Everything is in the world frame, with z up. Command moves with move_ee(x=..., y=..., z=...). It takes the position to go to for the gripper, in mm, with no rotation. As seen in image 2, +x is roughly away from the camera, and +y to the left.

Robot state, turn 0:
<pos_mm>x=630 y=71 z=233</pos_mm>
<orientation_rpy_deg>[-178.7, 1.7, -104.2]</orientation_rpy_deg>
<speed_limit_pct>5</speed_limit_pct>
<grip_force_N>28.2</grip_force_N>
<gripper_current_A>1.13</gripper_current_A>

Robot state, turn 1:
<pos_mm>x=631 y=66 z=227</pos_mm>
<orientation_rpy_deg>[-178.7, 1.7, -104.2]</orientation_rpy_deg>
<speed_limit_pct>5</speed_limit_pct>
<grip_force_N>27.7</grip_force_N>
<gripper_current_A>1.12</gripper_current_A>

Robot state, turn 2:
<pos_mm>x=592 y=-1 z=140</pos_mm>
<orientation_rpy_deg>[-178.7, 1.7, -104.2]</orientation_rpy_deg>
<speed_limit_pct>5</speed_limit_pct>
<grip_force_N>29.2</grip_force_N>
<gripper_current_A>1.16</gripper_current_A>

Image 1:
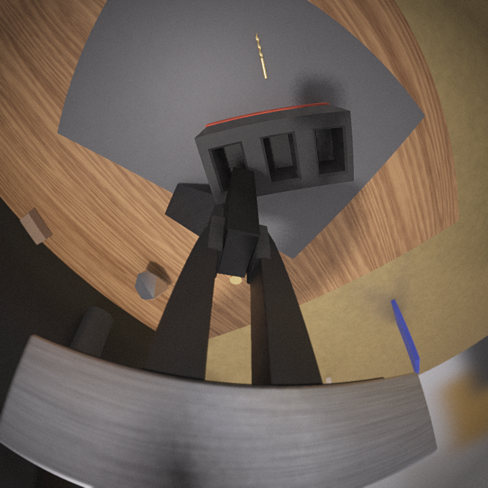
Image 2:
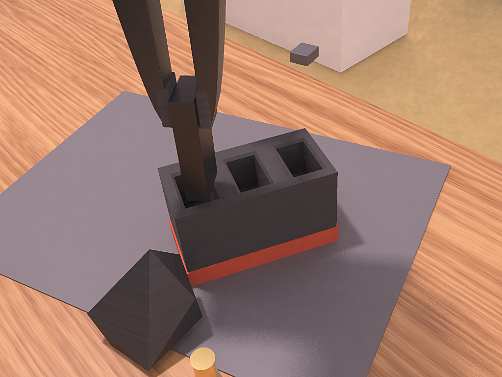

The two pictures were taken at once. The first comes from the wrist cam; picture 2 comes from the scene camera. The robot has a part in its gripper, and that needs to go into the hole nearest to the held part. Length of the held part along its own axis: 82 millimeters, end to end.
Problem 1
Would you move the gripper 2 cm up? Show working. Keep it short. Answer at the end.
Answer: Now at x=592 y=-1 z=140
Move by x=0 y=0 z=20
x: 592 + 0 = 592
y: -1 + 0 = -1
z: 140 + 20 = 160
So: move_ee(x=592, y=-1, z=160)
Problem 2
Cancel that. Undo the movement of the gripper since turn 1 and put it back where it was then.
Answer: move_ee(x=631, y=66, z=227)
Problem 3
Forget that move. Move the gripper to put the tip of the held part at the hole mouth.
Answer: move_ee(x=604, y=6, z=132)
